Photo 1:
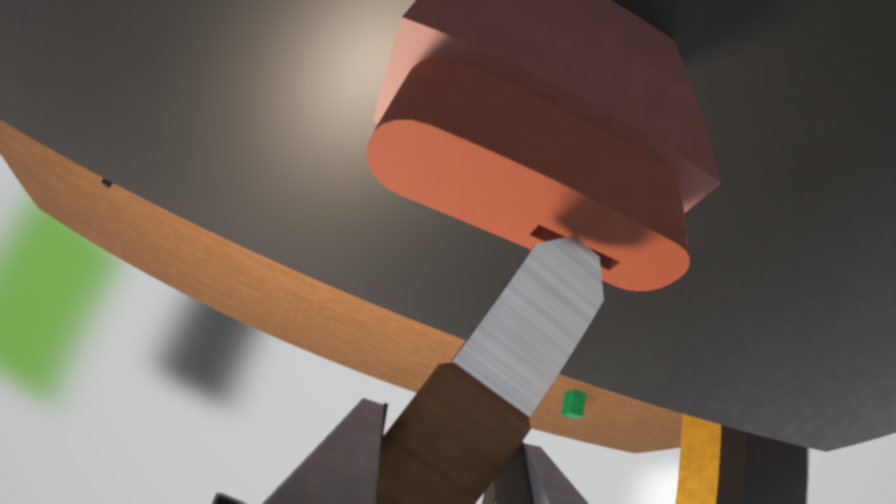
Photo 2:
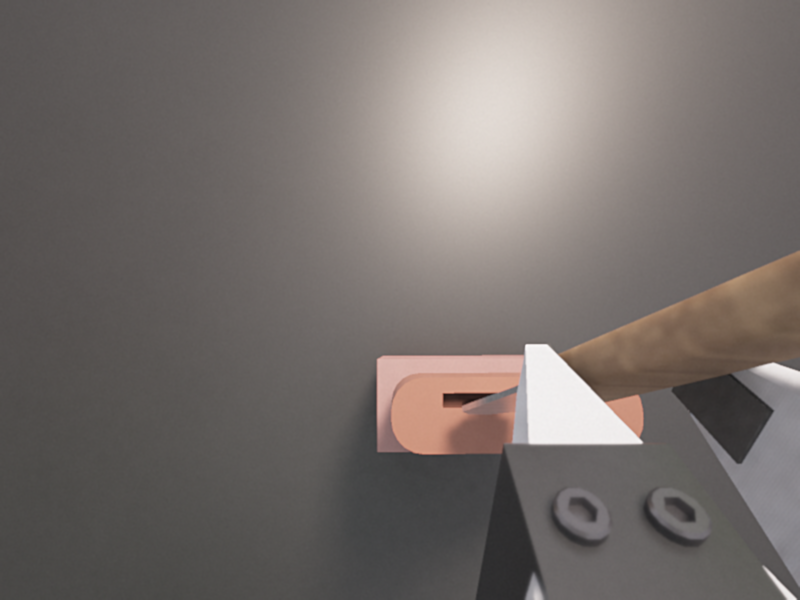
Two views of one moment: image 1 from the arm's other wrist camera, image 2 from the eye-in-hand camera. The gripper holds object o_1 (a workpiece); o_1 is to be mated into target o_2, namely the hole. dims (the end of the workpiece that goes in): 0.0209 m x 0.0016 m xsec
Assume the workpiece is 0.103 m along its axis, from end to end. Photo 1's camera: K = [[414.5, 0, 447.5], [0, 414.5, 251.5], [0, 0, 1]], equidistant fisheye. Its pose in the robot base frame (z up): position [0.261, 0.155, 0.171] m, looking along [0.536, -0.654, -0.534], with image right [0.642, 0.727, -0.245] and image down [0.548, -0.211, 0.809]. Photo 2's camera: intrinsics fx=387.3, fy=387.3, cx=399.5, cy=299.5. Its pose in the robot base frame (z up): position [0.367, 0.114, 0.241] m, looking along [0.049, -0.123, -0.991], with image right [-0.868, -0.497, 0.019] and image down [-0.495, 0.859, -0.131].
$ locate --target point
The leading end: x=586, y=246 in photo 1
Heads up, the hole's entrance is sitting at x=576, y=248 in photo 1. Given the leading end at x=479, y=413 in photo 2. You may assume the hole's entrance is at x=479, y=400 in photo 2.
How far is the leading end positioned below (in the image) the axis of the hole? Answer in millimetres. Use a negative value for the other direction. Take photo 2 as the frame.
+4
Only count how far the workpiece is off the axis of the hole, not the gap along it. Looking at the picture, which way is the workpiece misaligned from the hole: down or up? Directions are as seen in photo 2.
Down
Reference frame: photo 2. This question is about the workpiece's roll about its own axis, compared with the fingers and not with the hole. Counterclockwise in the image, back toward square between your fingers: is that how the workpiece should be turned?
No
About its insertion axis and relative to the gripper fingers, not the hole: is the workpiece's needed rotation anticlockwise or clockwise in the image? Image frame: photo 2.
clockwise
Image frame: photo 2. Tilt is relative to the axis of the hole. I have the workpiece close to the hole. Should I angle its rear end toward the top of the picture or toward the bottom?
Bottom
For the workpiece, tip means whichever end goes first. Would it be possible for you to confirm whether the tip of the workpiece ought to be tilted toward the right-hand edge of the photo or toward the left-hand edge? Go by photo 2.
It ought to be tilted toward the right-hand edge.
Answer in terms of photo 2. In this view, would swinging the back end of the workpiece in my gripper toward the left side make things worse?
No
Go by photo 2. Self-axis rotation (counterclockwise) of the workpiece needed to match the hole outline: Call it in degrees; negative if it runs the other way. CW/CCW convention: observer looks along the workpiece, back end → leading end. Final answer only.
0
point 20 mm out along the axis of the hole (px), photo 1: x=568, y=322
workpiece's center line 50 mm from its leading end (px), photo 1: x=461, y=429
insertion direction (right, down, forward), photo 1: [0.24, -0.81, 0.53]
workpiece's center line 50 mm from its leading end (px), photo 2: x=594, y=376
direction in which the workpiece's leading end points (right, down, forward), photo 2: [-0.32, 0.41, 0.85]
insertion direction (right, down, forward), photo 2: [-0.02, 0.13, 0.99]
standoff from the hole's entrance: 2 mm
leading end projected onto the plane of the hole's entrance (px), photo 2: x=478, y=412
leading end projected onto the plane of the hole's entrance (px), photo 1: x=586, y=241
